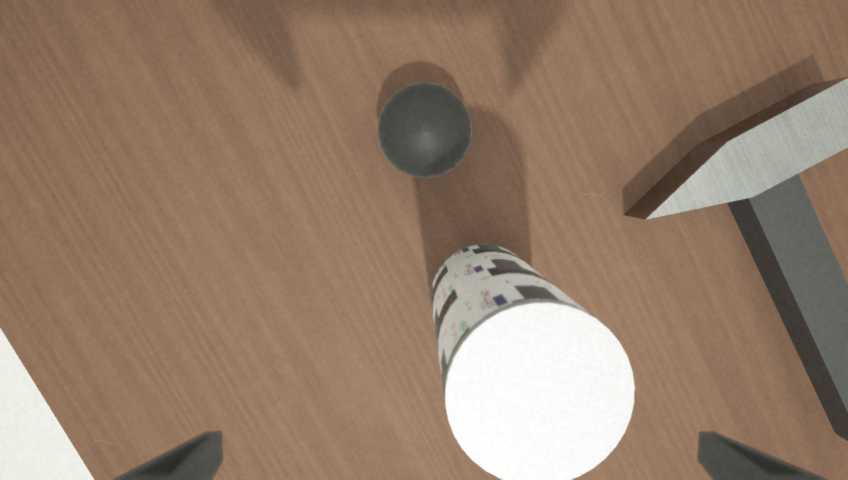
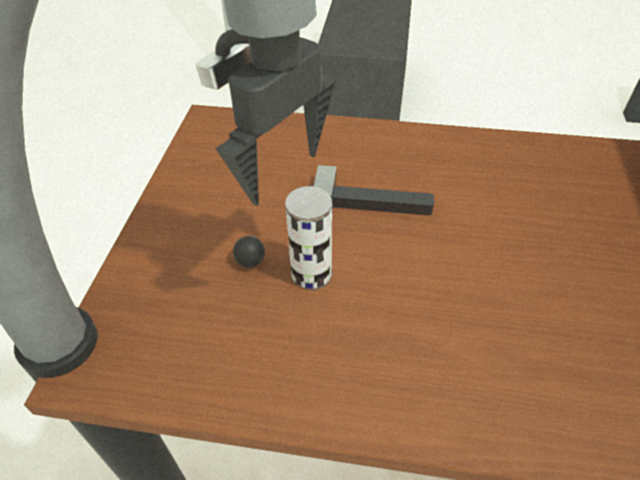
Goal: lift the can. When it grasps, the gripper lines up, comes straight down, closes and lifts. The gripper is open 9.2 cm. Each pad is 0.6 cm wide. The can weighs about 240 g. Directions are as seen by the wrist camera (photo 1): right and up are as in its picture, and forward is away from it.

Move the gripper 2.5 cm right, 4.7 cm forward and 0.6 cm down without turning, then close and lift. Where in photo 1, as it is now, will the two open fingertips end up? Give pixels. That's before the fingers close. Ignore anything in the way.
[373, 405] and [706, 406]

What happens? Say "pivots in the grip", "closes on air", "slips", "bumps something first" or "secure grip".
closes on air
